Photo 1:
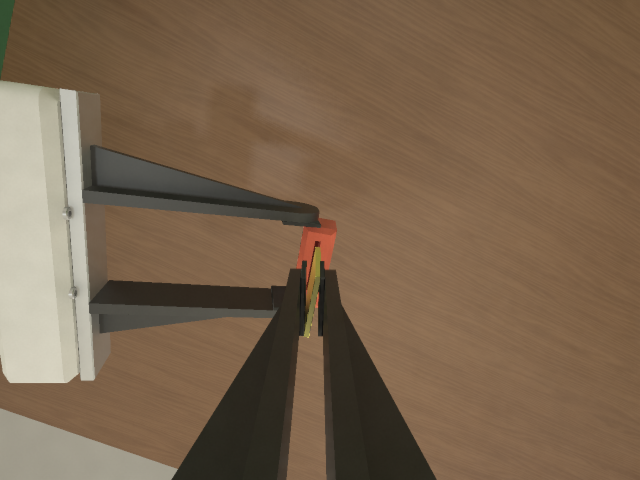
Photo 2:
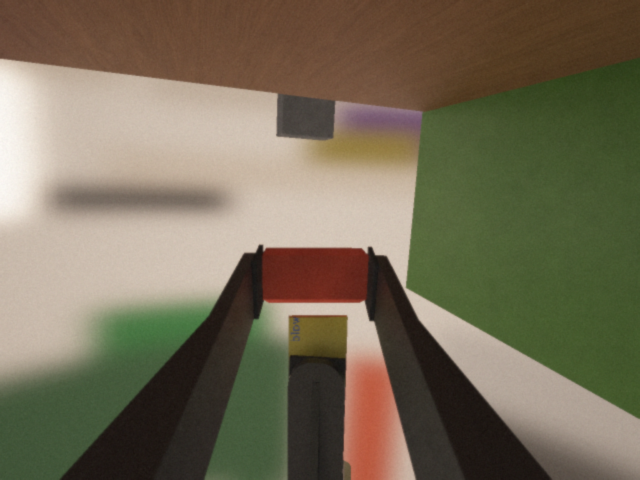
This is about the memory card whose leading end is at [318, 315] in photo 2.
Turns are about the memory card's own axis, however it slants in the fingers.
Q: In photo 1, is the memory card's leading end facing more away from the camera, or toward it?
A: Away
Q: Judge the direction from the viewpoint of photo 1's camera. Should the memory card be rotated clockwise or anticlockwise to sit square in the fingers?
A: Anticlockwise
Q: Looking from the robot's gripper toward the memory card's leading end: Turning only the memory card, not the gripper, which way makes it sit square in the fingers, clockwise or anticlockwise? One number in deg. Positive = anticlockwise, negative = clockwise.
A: 9
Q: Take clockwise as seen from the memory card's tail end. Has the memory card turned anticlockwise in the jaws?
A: No
